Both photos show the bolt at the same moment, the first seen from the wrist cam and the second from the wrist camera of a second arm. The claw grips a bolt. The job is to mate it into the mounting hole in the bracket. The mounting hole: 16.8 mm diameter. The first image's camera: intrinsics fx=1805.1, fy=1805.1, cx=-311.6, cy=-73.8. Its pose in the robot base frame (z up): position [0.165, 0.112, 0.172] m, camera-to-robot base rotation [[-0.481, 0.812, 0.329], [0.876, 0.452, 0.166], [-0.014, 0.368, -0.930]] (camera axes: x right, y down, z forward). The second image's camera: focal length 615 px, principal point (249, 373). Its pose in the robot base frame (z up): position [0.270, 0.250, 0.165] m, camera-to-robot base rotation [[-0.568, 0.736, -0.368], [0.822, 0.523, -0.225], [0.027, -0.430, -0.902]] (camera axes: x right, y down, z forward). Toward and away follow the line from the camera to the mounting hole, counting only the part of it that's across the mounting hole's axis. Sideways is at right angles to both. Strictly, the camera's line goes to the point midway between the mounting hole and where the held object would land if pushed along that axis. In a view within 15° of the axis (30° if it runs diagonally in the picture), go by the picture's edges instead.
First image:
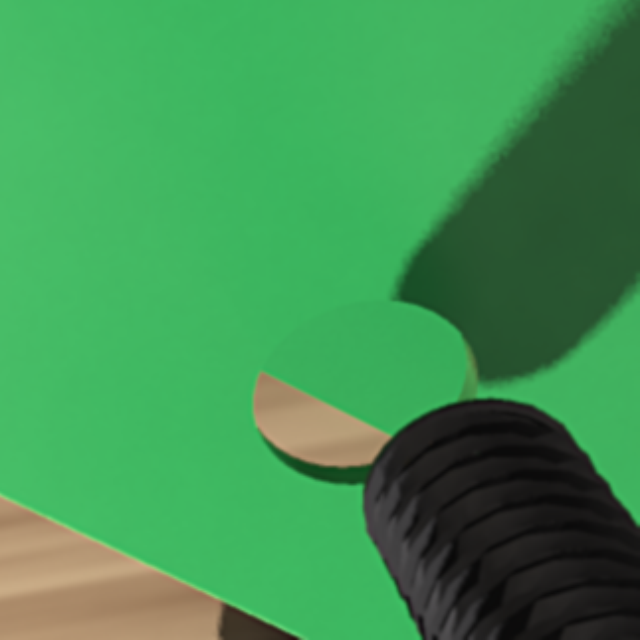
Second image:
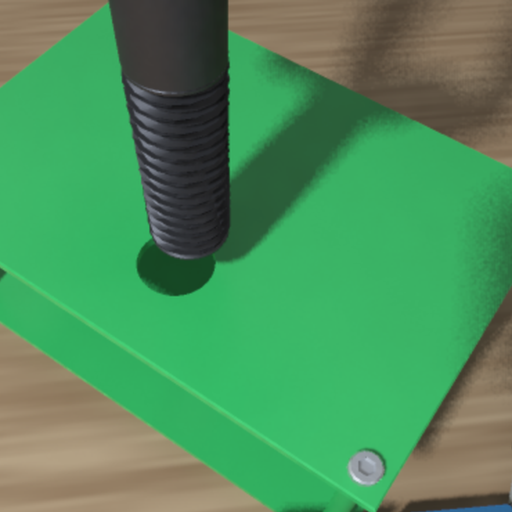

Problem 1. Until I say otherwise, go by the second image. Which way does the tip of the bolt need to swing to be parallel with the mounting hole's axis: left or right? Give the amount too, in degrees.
0.0 degrees
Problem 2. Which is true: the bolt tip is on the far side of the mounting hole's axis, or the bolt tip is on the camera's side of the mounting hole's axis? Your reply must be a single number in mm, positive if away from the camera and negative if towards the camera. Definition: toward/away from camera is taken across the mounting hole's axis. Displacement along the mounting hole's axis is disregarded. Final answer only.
-1
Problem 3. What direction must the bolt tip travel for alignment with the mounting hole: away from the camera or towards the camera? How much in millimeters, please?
1 mm away
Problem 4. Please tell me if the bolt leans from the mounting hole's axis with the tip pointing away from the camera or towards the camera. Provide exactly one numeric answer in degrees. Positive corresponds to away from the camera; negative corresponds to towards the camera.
-1.4
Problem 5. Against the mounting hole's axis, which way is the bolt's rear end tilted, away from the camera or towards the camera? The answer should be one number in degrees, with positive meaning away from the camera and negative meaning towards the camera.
1.4
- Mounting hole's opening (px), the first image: (365, 394)
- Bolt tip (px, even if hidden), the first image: (471, 487)
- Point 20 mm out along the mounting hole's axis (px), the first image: (467, 580)
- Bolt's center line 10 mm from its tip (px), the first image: (530, 585)
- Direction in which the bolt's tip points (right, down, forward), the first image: [0.02, -0.35, 0.94]
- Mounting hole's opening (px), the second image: (176, 262)
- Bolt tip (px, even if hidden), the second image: (190, 229)
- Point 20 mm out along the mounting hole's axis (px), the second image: (167, 197)
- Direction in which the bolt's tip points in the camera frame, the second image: [-0.02, 0.45, 0.89]
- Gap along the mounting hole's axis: 11 mm
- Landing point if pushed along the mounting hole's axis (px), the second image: (193, 262)
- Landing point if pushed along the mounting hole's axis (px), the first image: (414, 391)
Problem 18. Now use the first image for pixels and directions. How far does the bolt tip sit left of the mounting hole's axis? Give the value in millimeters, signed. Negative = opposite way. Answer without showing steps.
-3
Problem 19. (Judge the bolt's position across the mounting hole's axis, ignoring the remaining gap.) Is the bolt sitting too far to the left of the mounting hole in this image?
No
